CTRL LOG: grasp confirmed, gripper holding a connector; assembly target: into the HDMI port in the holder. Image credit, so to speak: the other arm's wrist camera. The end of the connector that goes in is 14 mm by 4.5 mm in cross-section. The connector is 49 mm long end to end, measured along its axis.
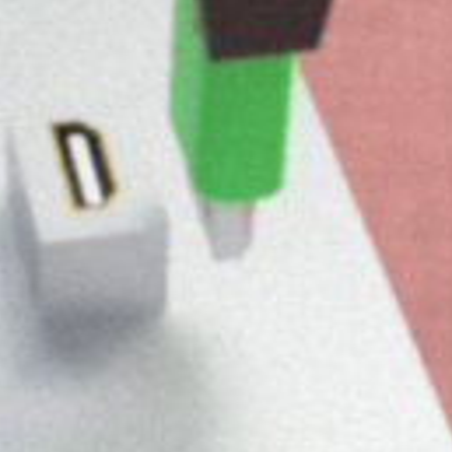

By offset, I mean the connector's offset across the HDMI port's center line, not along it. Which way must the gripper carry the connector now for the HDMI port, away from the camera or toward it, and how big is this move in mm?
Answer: Away from the camera, 8.7 mm.
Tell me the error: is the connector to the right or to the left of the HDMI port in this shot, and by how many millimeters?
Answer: To the right, 14.4 millimeters
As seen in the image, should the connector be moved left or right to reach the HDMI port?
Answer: Left
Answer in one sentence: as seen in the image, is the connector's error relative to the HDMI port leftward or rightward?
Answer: Its error is rightward.
